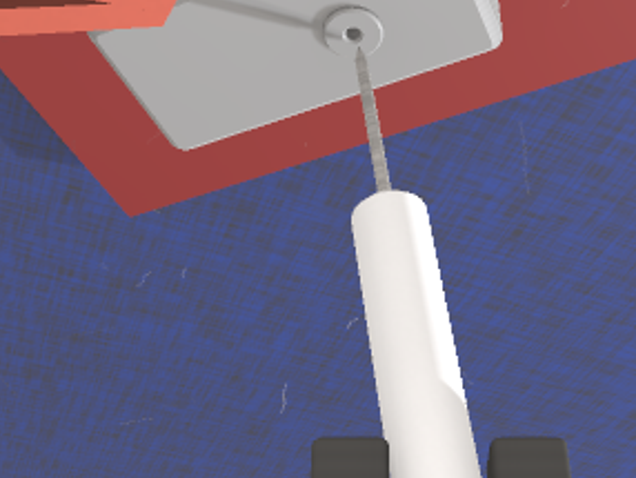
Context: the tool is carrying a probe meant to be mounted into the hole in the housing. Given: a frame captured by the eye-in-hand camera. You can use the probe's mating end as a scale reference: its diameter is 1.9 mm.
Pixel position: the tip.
x=358, y=47

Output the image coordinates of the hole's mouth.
x=352, y=35

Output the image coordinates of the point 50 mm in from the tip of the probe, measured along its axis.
x=407, y=318

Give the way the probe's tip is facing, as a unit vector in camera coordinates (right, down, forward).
[-0.13, -0.81, 0.57]

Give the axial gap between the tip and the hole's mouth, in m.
0.001 m

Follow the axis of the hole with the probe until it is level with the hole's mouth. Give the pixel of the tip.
x=358, y=42

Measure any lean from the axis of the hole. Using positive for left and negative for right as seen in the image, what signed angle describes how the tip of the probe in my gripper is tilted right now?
8°

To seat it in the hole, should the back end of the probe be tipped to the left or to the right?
left

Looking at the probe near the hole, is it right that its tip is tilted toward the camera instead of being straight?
Yes

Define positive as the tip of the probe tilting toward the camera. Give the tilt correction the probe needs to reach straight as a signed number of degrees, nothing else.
-4
